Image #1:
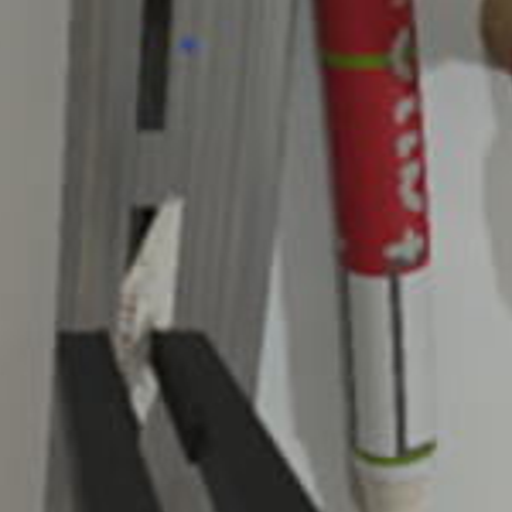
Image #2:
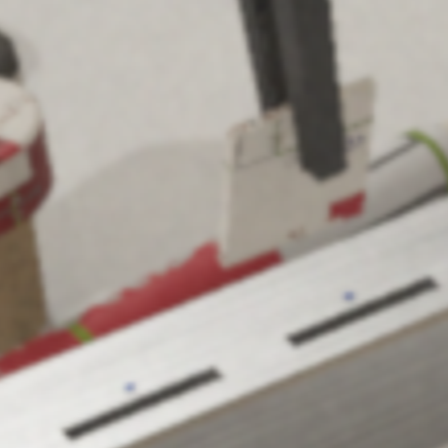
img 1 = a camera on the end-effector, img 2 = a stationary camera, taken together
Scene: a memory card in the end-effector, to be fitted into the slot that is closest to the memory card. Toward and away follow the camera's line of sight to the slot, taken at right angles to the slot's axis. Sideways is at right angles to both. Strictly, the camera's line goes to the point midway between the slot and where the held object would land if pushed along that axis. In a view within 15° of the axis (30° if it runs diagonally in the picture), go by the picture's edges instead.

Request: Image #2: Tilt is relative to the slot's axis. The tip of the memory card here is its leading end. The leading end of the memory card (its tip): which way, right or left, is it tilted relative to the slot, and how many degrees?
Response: Left, 9°

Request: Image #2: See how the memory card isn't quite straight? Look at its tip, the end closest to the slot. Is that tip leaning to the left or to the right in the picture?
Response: Left

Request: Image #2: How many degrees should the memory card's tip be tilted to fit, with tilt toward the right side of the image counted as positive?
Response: 9°

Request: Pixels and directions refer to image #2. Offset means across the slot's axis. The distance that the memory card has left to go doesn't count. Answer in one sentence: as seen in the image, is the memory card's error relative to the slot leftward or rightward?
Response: Its error is leftward.

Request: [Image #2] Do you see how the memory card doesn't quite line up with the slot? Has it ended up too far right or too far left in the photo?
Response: It's ended up too far left.

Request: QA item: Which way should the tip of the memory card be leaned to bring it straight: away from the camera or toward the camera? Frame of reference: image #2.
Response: The tip should be leaned 19° toward the camera.

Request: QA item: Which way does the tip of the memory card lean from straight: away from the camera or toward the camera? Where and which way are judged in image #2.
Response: The tip leans 19° away from the camera.

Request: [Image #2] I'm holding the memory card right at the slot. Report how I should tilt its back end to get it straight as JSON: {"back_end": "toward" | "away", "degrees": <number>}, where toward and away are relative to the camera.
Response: {"back_end": "away", "degrees": 19}

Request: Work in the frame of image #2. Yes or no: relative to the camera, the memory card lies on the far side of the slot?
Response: No

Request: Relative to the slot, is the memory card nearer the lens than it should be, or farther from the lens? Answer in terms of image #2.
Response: Nearer
